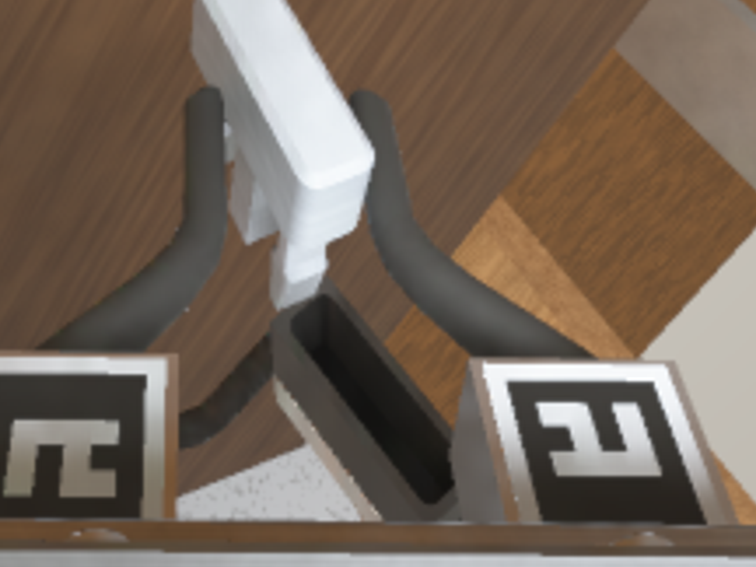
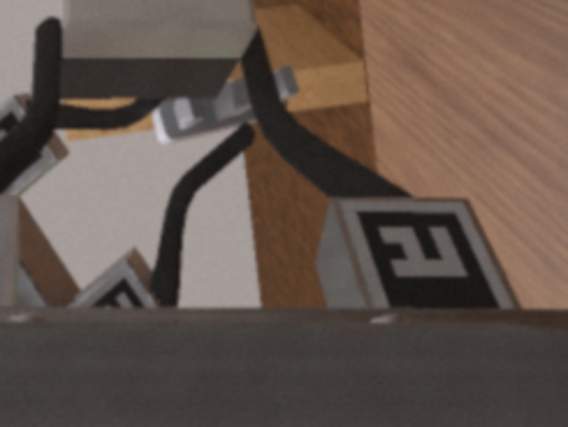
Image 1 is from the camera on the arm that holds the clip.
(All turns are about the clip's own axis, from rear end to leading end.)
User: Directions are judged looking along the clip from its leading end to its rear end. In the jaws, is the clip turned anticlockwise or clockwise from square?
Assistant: clockwise

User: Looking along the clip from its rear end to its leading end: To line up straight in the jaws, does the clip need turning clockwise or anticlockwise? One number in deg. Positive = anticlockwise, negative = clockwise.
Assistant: -24
